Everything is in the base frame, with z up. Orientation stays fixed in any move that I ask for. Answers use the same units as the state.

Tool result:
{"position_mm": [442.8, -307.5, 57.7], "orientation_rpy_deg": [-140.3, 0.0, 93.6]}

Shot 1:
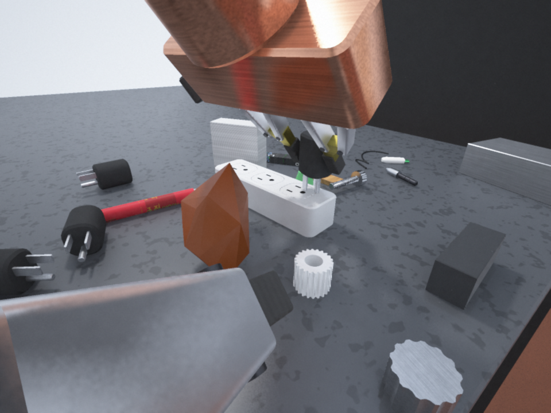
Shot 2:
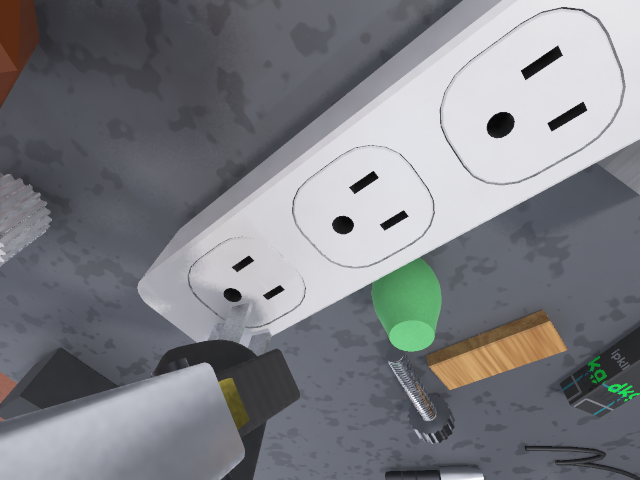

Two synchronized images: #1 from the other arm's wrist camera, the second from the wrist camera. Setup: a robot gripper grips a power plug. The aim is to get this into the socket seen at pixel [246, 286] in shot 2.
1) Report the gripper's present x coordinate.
442.8 mm
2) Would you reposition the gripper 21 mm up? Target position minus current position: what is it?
[0.0, 0.0, 21.0]
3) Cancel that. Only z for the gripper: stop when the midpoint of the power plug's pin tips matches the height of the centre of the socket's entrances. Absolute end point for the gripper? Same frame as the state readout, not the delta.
[442.8, -307.5, 56.3]
